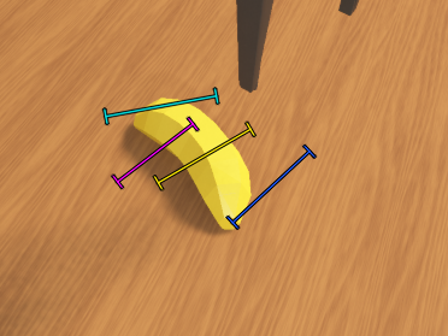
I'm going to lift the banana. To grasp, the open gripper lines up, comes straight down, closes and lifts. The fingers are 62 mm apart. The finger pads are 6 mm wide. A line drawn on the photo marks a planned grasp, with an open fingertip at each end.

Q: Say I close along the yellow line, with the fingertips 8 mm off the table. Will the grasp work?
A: Yes.
